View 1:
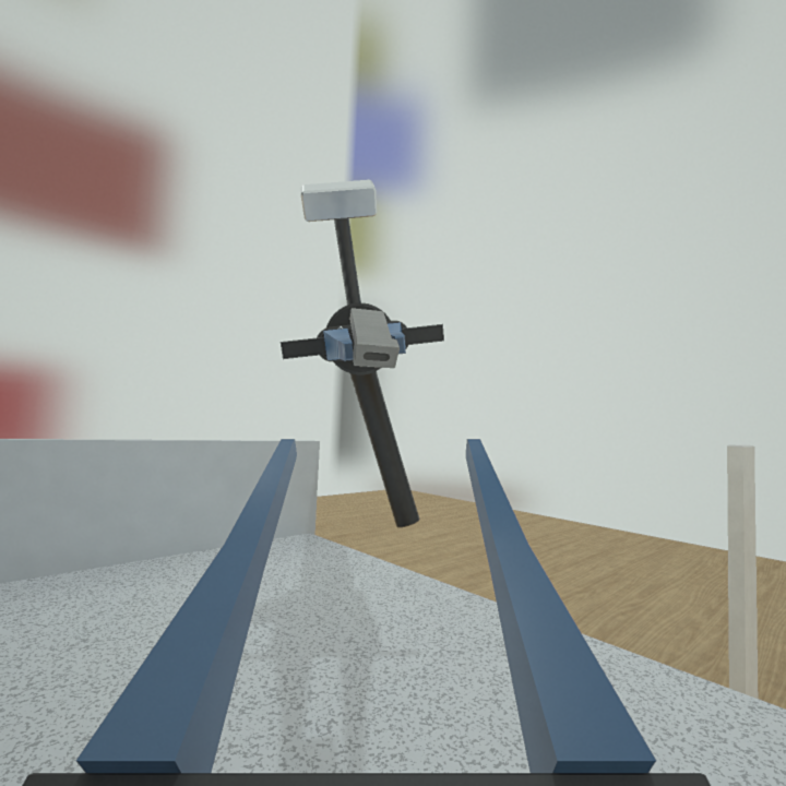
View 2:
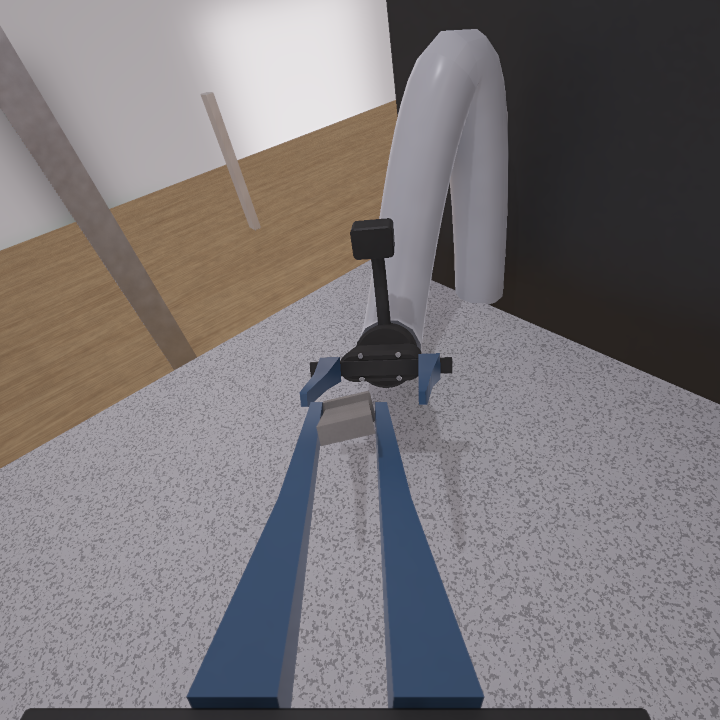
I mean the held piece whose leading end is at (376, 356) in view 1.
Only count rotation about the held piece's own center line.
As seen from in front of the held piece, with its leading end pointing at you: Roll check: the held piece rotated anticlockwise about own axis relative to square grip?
no
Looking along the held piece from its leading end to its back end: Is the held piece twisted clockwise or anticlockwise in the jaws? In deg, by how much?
13.1° clockwise
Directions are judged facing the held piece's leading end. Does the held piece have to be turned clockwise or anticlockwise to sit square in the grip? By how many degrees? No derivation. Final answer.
13.1° anticlockwise
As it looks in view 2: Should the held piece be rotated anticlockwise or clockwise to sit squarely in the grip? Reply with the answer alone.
clockwise
